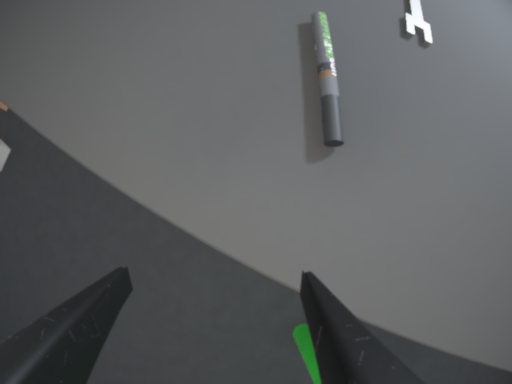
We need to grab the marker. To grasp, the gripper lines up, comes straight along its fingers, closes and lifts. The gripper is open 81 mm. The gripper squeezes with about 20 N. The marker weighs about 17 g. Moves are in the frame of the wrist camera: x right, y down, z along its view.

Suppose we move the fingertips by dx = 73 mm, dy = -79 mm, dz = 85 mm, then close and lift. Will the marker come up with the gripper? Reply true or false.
true
